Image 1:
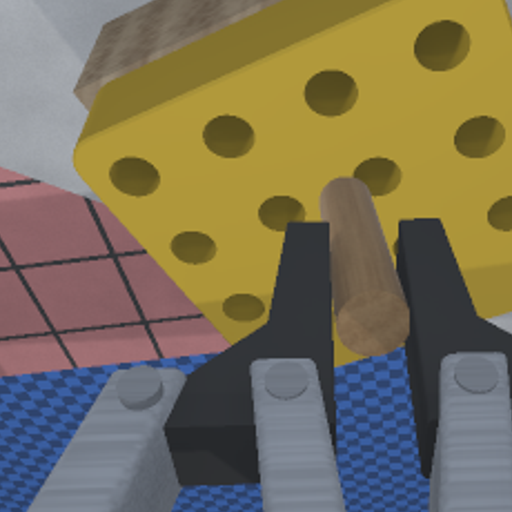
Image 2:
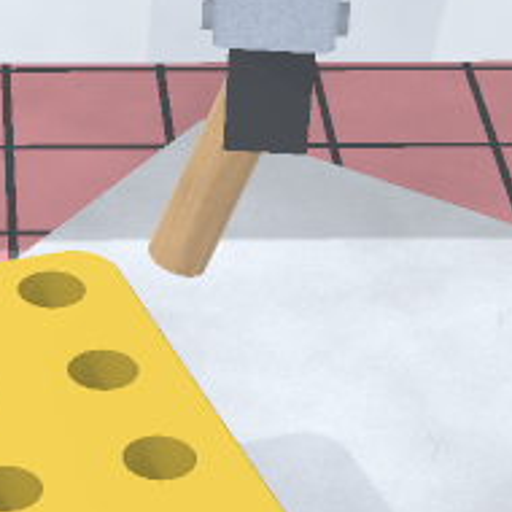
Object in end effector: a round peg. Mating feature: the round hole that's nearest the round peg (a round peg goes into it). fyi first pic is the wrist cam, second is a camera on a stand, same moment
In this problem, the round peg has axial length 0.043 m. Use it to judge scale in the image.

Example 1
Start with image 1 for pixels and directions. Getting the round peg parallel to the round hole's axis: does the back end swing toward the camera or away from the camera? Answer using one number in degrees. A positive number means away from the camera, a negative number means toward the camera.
19

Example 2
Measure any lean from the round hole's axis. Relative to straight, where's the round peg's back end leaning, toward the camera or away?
It's leaning toward the camera.
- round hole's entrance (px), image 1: (331,93)
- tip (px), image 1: (345,201)
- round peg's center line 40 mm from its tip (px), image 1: (371,312)
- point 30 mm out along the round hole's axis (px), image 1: (335,178)
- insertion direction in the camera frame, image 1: [-0.03, -0.66, 0.75]
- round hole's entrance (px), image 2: (159,457)
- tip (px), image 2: (177,256)
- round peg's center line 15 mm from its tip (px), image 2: (214,177)
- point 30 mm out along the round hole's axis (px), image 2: (167,297)
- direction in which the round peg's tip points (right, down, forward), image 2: [-0.32, 0.74, 0.60]
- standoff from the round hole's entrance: 38.2 mm
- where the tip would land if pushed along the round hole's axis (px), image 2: (166,463)
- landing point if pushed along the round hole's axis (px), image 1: (337,88)

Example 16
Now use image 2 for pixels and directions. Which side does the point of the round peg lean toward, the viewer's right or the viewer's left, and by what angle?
The viewer's left, 19°

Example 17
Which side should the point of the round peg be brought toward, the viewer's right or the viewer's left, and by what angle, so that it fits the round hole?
The viewer's right, 19°
